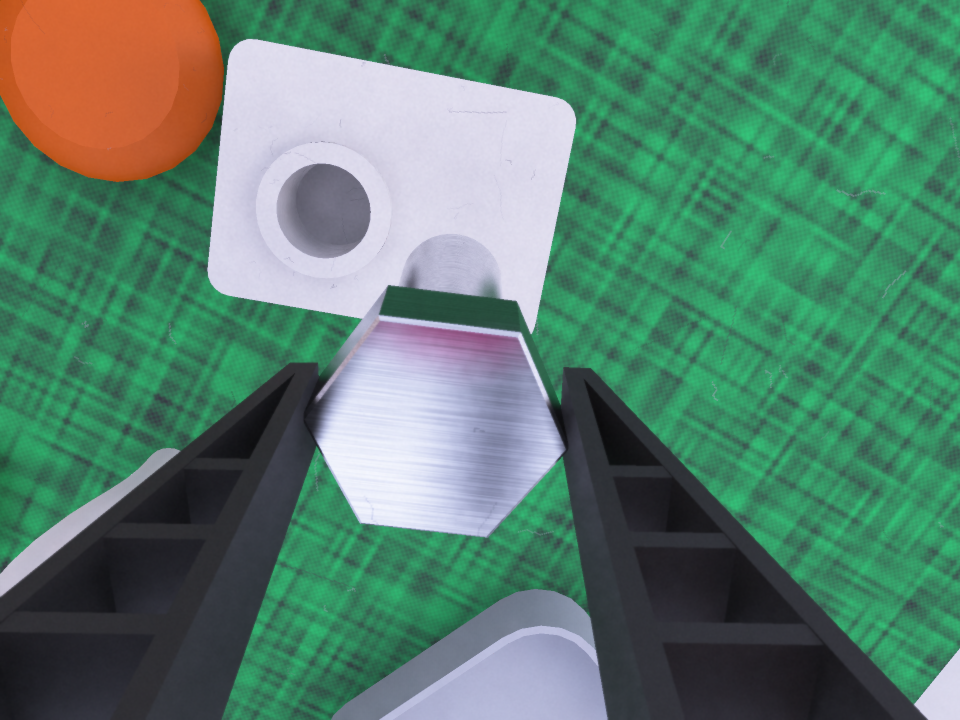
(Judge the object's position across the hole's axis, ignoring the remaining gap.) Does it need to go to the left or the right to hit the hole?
left
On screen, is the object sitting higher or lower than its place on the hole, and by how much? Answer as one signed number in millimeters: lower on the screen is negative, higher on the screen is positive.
-11.6 mm
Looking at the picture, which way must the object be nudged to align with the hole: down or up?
Up
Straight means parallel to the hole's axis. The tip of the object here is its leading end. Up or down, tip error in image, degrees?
Up 8°
